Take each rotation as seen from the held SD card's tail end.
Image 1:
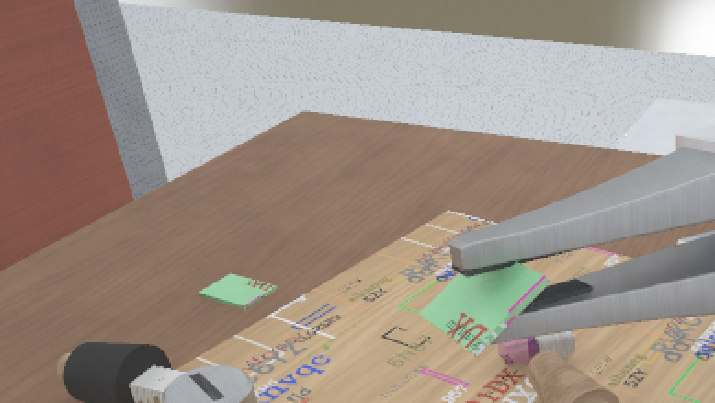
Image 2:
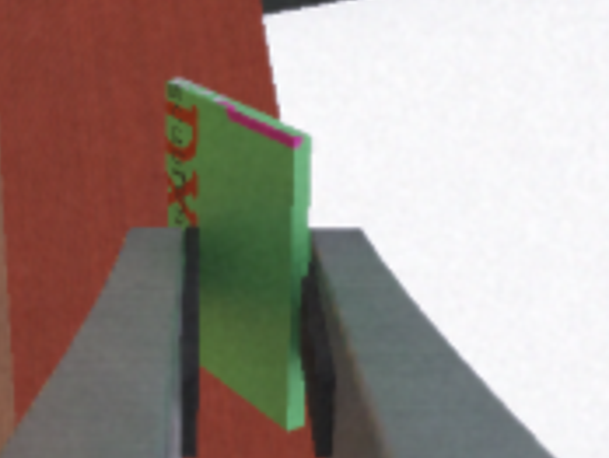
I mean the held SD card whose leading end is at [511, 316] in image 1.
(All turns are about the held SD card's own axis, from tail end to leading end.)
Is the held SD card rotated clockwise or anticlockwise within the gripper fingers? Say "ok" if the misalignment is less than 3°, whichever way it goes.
clockwise
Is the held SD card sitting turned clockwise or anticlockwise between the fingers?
clockwise
